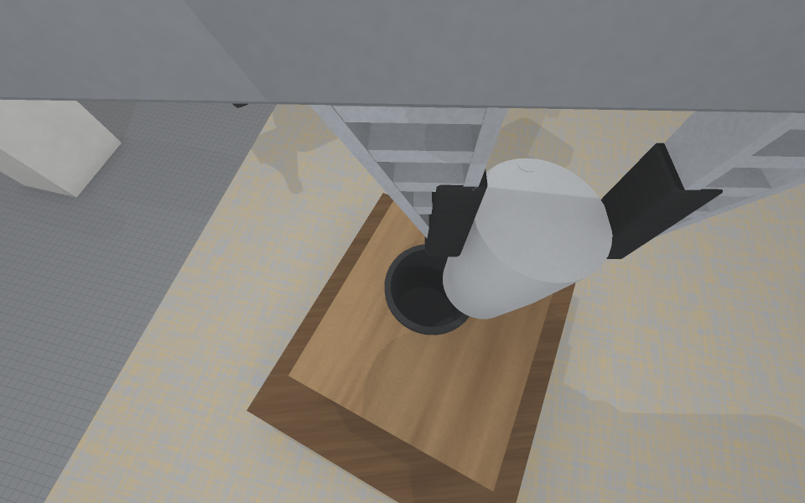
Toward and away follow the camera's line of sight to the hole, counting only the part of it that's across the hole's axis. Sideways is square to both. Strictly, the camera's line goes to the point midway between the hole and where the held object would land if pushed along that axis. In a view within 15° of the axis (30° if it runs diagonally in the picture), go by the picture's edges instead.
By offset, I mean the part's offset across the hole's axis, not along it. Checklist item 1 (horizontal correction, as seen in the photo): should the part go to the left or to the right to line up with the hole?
Left
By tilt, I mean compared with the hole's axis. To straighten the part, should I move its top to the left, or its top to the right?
Top to the left
